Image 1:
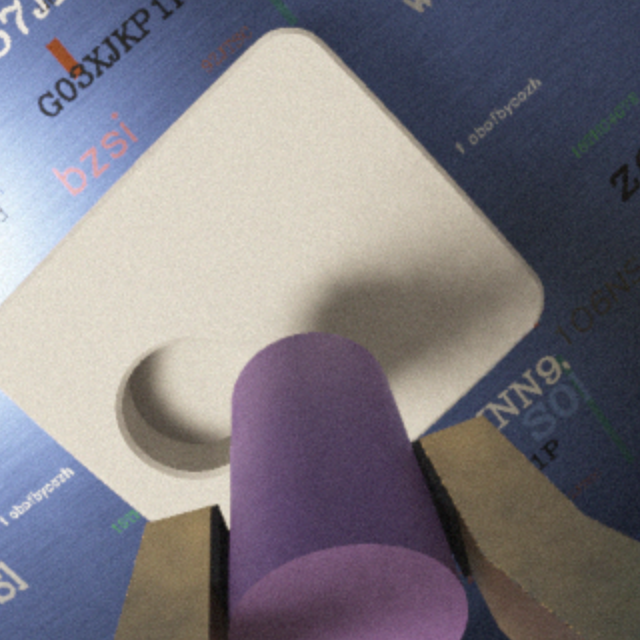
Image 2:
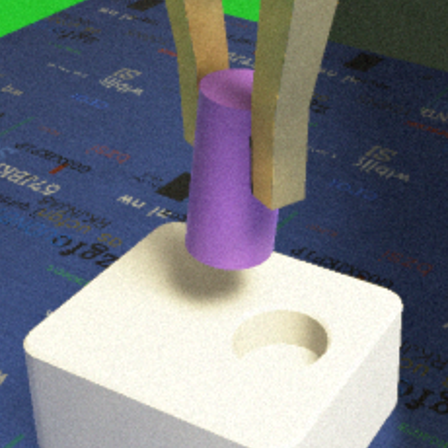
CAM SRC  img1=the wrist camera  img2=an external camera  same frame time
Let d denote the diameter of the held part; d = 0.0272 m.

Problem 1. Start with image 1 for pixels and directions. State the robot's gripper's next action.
Swing the held part's back end 7.1 degrees closer to the camera, pivoting on its tip. Shift the held part 21.6 mm left and 8.7 mm farther from the camera. Then guide it straight in.
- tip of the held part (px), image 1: [311, 404]
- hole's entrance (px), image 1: [193, 411]
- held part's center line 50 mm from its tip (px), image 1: [347, 614]
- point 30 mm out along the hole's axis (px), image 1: [187, 482]
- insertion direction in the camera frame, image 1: [-0.03, -0.15, 0.99]
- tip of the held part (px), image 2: [229, 244]
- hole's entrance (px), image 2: [280, 336]
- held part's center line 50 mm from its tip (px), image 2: [246, 98]
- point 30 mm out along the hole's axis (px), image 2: [279, 254]
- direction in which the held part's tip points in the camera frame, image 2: [-0.13, 0.89, 0.44]
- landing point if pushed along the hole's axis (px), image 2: [231, 301]
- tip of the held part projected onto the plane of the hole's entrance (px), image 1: [298, 361]
